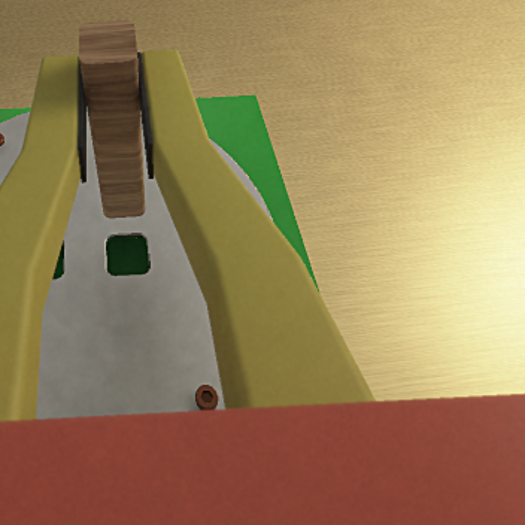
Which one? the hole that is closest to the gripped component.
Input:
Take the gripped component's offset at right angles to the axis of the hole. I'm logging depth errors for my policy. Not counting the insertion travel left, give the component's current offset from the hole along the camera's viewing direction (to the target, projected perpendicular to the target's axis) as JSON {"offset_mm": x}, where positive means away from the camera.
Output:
{"offset_mm": 5.4}
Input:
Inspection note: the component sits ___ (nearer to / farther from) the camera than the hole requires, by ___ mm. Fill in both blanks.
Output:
Farther from, 5.4 mm
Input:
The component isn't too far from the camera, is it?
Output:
Yes, it is.
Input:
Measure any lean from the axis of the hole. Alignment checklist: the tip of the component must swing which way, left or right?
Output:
left
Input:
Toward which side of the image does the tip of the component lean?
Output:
Right
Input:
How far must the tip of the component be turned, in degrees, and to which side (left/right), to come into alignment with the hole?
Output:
2 degrees, left
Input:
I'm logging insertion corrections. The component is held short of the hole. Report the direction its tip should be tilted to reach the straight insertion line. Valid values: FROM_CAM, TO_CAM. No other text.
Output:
TO_CAM
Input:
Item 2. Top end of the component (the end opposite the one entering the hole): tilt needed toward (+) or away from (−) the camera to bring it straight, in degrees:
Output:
-6°
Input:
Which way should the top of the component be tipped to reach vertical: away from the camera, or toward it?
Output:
away
